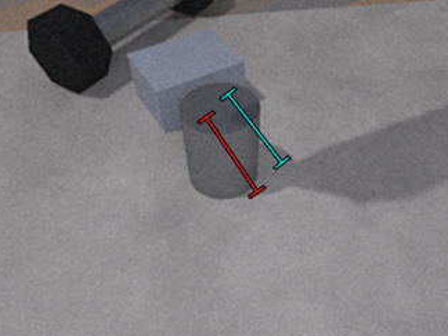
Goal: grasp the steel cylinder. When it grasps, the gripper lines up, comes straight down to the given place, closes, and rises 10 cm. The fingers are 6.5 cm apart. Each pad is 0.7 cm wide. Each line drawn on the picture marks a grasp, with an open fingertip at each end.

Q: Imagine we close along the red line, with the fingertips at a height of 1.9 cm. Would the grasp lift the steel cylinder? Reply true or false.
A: true
